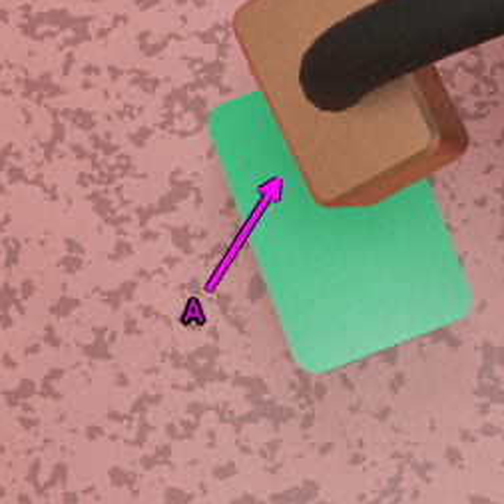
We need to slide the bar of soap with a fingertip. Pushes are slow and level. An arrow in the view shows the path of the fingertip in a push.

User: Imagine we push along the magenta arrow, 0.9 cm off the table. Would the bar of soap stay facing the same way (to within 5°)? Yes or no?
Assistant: No

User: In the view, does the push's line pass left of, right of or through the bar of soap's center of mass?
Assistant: Left of it

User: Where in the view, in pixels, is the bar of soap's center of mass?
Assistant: (340, 216)

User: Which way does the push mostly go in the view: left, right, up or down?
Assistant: up

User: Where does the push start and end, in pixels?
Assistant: From (209, 288) to (277, 181)
